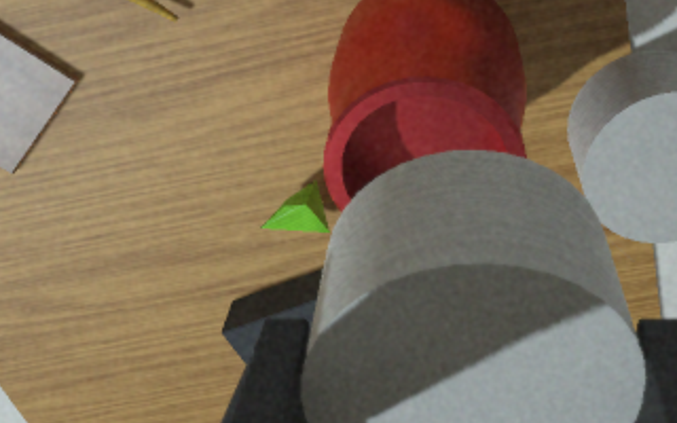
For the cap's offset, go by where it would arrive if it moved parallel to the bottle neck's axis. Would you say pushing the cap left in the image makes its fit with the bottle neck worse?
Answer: No
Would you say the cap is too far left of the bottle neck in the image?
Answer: No
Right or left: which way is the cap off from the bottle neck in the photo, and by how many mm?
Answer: Right, 8.5 mm
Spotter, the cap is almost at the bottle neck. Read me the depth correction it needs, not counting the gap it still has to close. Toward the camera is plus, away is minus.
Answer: -3.9 mm
